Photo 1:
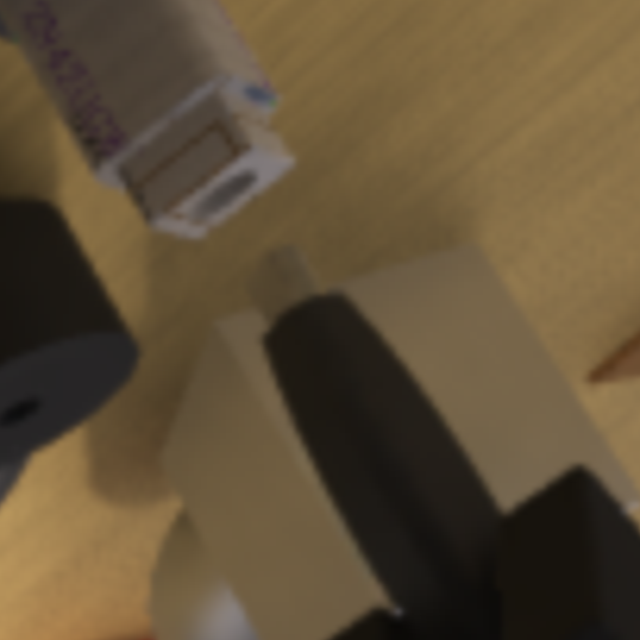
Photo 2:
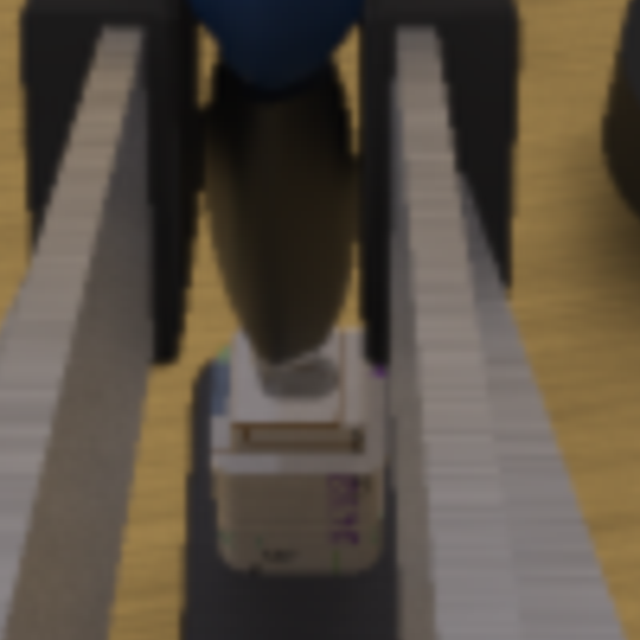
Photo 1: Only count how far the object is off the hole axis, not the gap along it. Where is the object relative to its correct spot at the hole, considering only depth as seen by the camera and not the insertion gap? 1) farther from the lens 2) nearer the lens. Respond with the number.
2
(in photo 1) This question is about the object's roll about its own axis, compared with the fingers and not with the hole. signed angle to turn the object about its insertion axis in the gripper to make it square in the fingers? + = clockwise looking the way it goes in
+27°
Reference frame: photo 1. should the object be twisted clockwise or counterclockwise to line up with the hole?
clockwise
